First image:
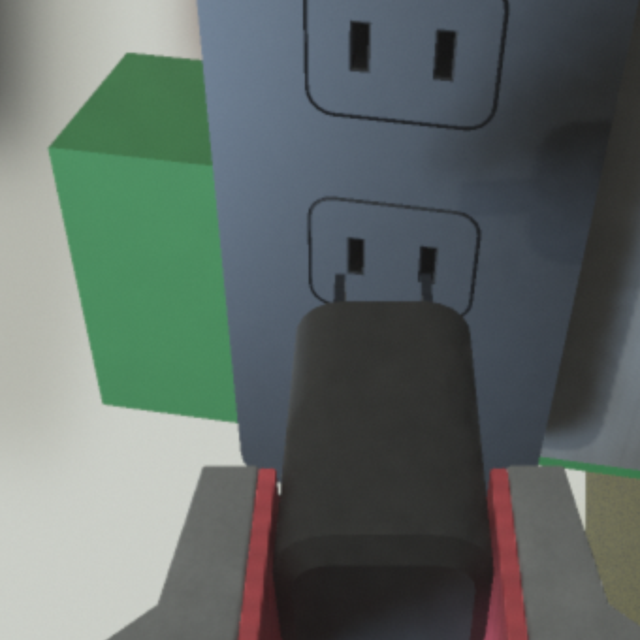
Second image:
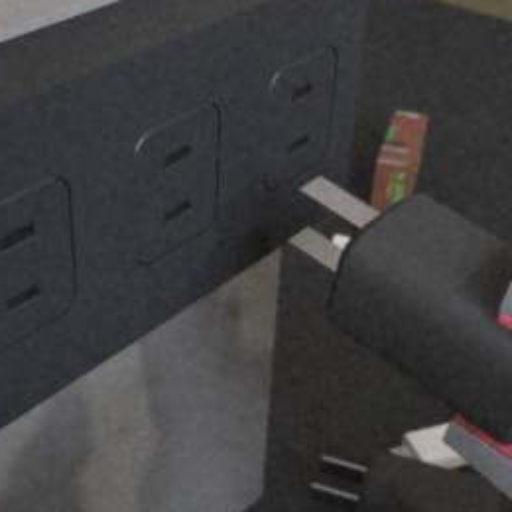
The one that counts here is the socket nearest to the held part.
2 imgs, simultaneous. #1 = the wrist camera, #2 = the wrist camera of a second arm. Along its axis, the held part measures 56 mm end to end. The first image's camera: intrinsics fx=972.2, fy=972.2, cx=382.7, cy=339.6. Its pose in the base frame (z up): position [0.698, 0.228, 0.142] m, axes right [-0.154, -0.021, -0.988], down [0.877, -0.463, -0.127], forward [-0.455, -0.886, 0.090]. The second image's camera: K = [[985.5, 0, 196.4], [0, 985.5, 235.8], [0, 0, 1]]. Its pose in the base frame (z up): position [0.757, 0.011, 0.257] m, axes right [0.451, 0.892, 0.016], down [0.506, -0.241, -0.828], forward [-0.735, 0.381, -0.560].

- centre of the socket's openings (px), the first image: [391, 260]
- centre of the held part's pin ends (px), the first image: [383, 289]
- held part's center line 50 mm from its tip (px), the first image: [383, 571]
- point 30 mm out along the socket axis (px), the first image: [363, 379]
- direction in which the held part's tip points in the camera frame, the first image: [0.00, -0.67, 0.74]
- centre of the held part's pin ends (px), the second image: [301, 210]
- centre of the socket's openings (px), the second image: [178, 185]
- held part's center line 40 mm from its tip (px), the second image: [481, 326]
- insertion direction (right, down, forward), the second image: [-0.73, -0.39, 0.56]
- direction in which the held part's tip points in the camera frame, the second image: [-0.72, -0.51, 0.46]
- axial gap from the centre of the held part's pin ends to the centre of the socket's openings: 22 mm
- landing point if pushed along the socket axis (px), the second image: [216, 170]
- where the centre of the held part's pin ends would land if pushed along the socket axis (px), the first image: [402, 208]
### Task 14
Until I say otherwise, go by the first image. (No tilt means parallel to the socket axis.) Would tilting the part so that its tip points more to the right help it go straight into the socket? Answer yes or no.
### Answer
yes
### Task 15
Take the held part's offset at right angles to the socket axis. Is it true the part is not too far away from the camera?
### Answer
Yes
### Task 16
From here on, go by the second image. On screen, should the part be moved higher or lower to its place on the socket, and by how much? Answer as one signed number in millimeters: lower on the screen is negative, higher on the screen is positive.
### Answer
-6 mm
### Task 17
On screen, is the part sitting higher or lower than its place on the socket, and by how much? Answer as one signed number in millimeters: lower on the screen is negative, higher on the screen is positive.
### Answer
+6 mm
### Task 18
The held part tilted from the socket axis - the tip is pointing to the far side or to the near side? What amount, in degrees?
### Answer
near side, 5°
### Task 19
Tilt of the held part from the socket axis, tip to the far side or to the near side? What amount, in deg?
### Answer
near side, 5°
